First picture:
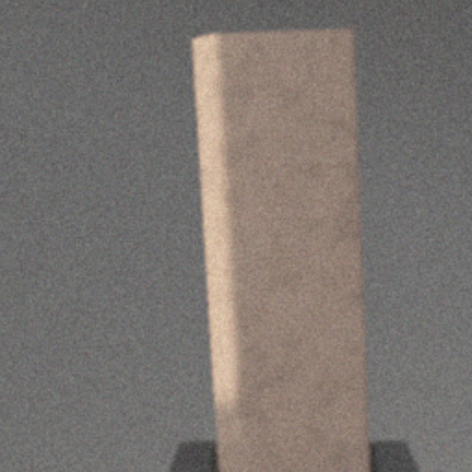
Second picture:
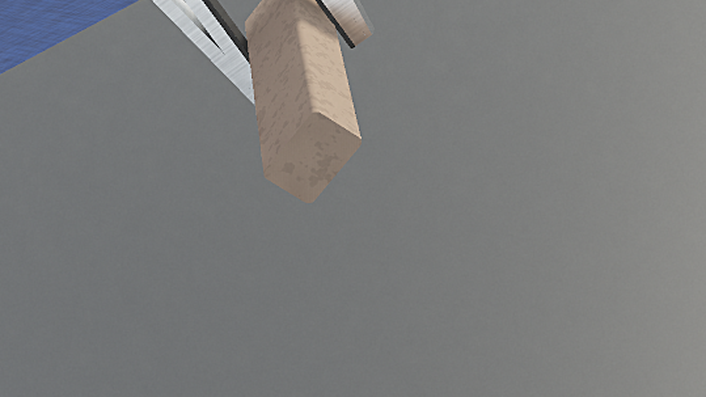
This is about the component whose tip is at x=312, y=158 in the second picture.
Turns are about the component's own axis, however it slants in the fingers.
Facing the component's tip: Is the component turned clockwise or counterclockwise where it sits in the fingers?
Counterclockwise

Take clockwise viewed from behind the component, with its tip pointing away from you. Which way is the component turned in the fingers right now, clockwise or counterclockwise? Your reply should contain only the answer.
Clockwise

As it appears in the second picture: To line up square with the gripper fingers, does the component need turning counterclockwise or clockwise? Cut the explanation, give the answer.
Clockwise

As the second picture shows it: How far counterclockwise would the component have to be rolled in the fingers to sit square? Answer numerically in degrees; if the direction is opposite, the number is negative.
-16
